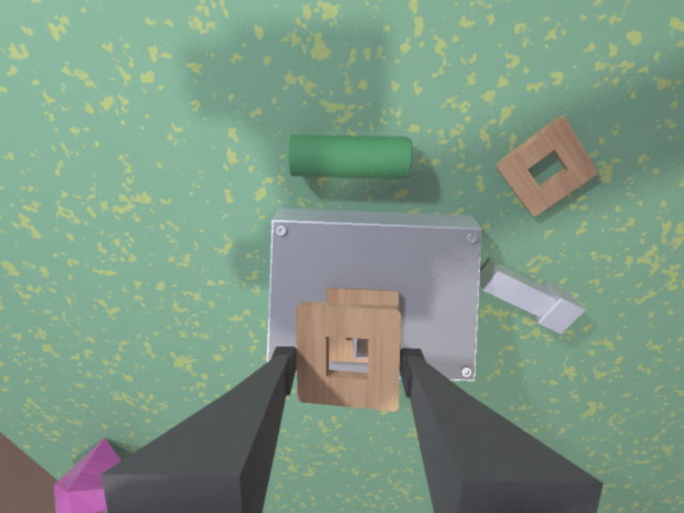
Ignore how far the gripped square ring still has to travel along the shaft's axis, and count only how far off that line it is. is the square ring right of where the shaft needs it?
no

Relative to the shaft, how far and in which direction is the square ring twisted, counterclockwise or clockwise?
It's twisted 1.5° counterclockwise.

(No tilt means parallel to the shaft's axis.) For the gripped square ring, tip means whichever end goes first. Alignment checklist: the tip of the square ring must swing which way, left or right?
left

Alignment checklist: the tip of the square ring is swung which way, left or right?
right

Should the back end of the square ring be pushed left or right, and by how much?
Right, 9.3°

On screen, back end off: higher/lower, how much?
Lower, 7.0°

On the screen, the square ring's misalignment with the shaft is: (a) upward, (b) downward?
(a) upward

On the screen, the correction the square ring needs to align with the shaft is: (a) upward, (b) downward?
(b) downward

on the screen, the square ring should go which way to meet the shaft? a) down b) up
a
